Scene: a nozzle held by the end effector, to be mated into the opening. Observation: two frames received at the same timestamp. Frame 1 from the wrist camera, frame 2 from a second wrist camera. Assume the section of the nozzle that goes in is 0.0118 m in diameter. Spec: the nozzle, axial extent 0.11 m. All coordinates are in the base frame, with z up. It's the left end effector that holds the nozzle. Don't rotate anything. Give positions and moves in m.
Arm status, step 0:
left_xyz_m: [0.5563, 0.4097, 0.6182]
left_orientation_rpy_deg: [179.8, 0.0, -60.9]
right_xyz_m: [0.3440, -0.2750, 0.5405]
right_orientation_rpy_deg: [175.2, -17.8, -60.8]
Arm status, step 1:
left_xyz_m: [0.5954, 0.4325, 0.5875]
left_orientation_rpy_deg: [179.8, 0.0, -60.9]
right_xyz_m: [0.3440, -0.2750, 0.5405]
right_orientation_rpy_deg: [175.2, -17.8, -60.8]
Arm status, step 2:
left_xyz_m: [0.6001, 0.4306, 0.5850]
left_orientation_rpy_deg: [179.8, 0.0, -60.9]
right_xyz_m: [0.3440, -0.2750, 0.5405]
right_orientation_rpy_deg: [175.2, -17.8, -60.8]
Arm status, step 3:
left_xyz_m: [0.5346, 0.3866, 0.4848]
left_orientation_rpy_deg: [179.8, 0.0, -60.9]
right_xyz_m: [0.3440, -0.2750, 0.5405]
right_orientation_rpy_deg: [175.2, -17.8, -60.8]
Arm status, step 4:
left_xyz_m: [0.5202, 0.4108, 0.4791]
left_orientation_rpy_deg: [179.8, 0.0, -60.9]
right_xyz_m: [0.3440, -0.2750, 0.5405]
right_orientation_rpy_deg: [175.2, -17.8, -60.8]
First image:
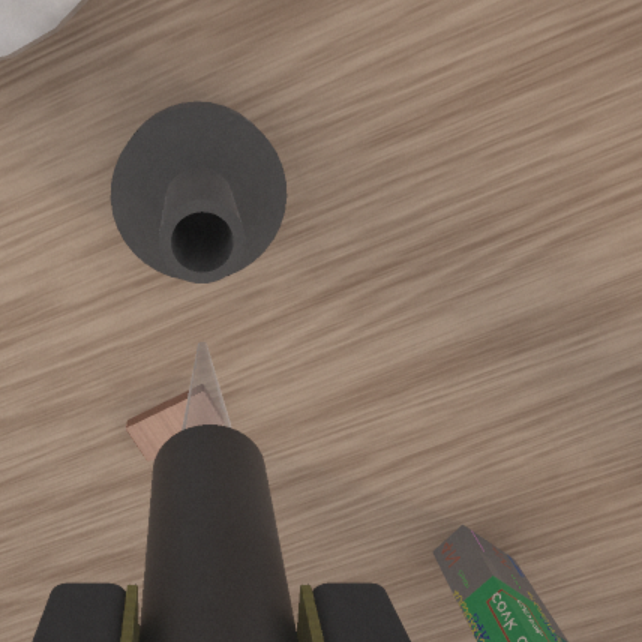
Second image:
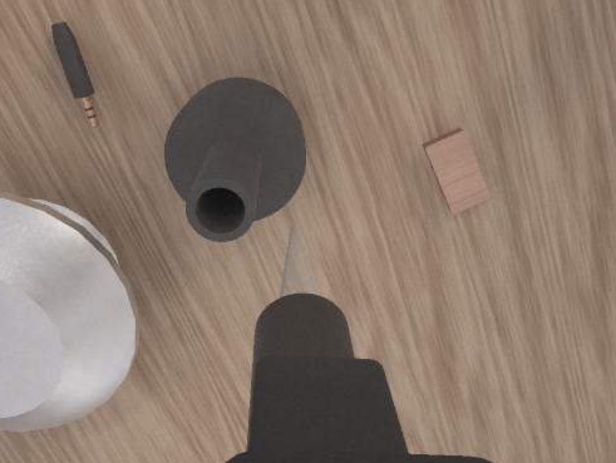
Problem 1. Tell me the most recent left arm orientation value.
[179.8, 0.0, -60.9]
